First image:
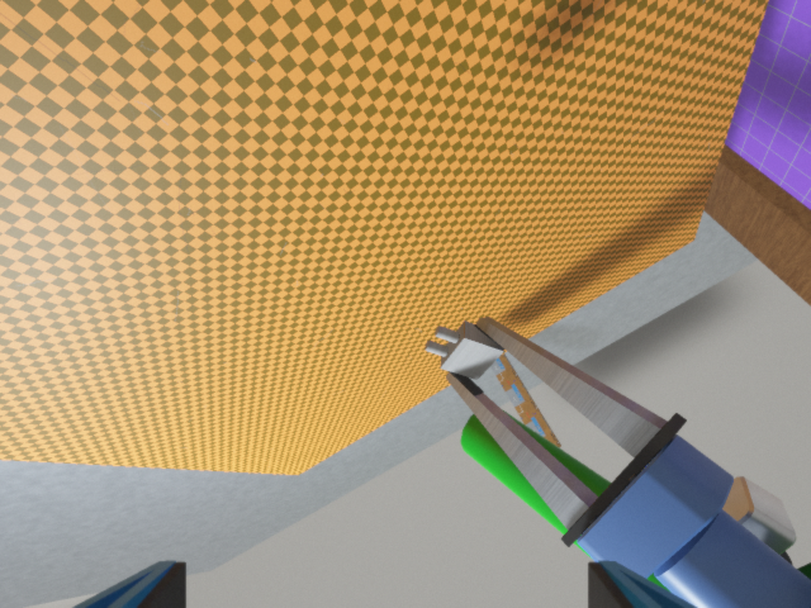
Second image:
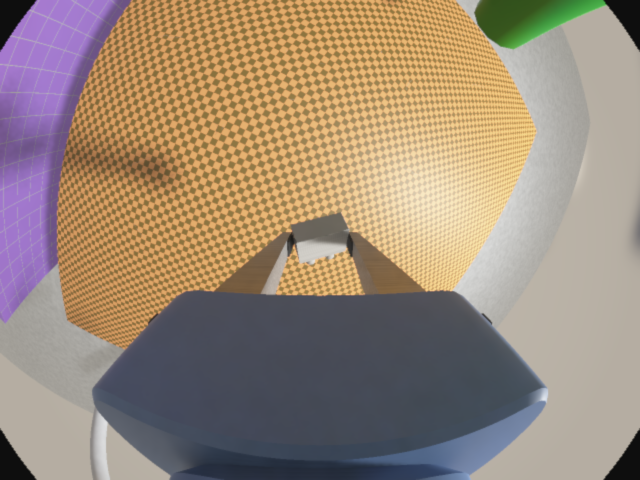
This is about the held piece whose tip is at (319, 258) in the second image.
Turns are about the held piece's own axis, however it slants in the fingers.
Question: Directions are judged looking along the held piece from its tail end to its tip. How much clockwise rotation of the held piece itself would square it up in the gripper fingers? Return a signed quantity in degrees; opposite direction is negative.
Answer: 18

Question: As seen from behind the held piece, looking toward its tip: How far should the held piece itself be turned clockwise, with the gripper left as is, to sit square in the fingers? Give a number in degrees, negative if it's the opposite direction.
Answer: 18

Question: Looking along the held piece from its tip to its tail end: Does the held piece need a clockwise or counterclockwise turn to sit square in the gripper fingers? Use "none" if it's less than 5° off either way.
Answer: Counterclockwise

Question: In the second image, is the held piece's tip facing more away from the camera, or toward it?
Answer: Away

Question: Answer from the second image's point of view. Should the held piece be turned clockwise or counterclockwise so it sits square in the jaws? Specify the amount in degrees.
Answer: Clockwise, 18°
